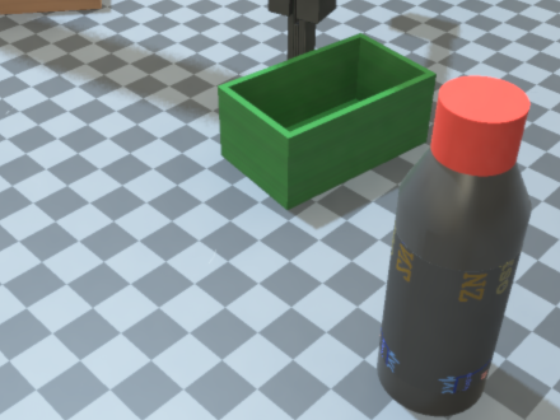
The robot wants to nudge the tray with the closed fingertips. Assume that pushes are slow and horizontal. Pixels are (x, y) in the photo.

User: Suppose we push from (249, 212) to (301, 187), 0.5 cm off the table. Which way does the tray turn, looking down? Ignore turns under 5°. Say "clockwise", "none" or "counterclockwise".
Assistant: counterclockwise
